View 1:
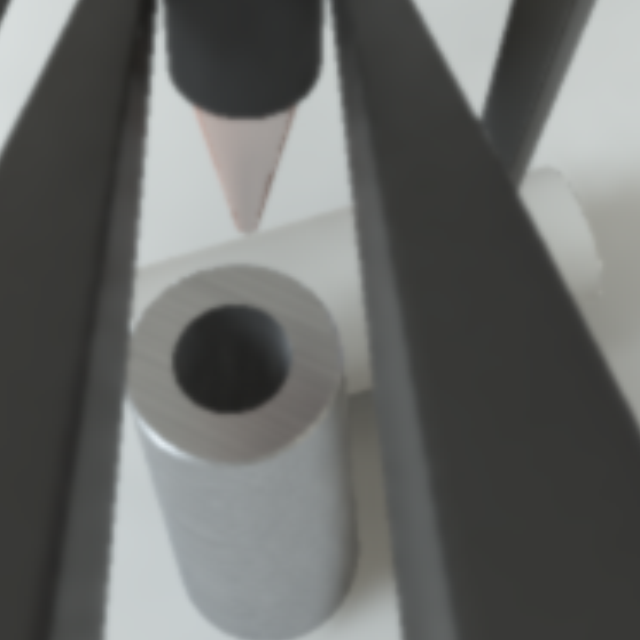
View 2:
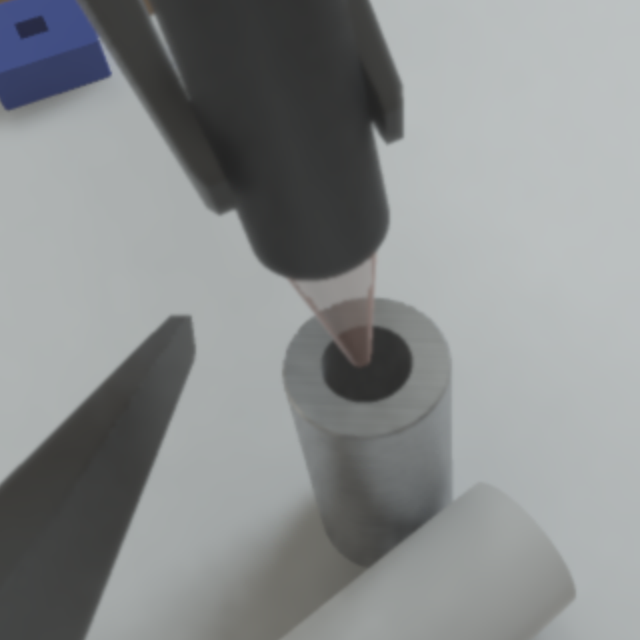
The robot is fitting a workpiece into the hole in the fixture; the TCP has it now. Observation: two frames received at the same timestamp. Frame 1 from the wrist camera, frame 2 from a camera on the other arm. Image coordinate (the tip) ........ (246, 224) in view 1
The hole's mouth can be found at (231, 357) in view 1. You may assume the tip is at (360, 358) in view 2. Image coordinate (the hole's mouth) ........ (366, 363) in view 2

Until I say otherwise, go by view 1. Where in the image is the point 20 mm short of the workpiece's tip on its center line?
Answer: (245, 103)

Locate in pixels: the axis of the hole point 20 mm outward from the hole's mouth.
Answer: (212, 252)

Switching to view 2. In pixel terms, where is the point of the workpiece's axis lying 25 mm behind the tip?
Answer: (321, 231)

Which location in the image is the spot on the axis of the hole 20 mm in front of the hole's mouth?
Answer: (354, 275)

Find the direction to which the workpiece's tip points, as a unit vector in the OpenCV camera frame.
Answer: [0.11, 0.56, 0.82]

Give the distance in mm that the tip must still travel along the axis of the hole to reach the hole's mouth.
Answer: 13.6 mm

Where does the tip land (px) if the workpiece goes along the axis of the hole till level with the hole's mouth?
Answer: (368, 413)

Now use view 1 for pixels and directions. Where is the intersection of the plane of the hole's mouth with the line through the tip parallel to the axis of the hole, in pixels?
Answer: (257, 294)

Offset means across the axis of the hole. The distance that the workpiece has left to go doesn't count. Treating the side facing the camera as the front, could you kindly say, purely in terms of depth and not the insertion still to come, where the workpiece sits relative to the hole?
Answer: Behind it

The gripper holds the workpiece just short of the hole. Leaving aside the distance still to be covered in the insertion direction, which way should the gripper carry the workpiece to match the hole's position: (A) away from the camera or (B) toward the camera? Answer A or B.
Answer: B

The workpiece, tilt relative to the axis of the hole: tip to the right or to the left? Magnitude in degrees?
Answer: 5° left

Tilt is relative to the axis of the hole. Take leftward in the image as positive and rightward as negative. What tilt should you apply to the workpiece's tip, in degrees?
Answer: -5°

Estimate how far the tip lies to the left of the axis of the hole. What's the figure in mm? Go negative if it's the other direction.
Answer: -4.0

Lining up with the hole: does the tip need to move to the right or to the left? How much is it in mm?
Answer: 4.0 mm left
